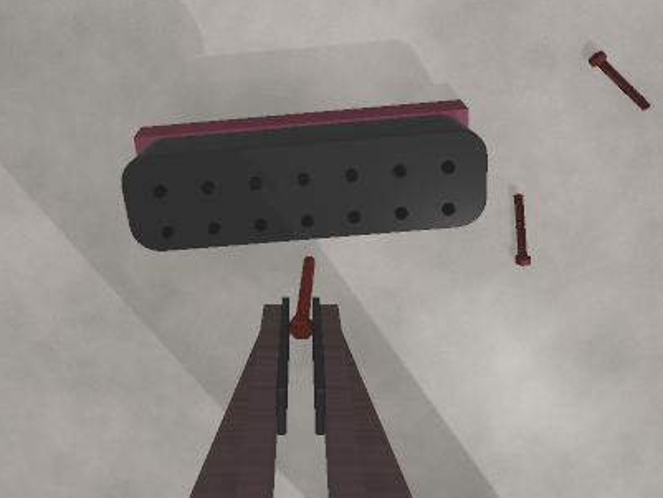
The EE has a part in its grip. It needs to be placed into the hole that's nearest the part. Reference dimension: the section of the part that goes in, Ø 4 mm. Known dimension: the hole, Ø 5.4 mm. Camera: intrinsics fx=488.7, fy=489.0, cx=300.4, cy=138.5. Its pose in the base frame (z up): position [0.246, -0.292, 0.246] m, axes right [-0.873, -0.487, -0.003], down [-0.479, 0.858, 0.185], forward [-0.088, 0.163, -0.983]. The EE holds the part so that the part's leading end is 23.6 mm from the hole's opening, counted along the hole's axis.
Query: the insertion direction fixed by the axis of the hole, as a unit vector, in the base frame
[0.05, -0.07, -1.00]
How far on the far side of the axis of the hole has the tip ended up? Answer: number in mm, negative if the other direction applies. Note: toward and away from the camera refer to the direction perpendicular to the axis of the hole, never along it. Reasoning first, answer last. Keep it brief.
Tip at [309, 260], hole at [307, 221]
Gap along the axis ≈ 23.6 mm
Pushed straight in, it lands at [308, 228]
Its miss has a component of 7.8 px further from the camera
Scale that way ≈ 2.4 px/mm
Offset = 7.8 / 2.4 = 3.2 mm
Answer: 3.2
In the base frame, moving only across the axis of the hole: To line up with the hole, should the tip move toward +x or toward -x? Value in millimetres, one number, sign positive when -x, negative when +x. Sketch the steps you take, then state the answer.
Move to the right ≈ -0.2 mm, along [-0.85, -0.52, 0.00]
Move further from the camera ≈ -3.3 mm, along [-0.52, 0.85, -0.09]
x: -0.2 × -0.85 + -3.3 × -0.52 = 1.9 mm
Answer: -1.9
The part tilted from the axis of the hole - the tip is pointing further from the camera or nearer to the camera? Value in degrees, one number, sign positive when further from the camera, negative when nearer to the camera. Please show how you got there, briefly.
Tip at [309, 260]
30 mm back along its center line: [301, 325]
If it were straight, that would be at [311, 316]
The difference has a component of 10.1 px further from the camera
At about 3.1 px/mm, that's 10.1 / 3.1 = 3.3 mm
Its back end leans asin(3.3 / 30) = 6° that way, so its tip points nearer to the camera
Answer: -6
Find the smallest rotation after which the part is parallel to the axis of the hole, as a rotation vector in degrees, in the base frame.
[8, -2, 1]
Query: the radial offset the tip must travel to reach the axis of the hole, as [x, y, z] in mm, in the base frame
[1.8, -2.7, 0.3]
